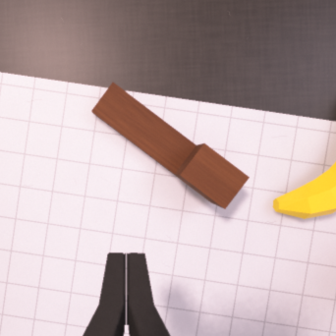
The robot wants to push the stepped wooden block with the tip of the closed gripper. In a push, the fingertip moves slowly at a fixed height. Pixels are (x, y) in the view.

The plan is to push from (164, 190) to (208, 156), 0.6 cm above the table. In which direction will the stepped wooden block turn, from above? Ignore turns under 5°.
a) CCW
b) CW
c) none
a
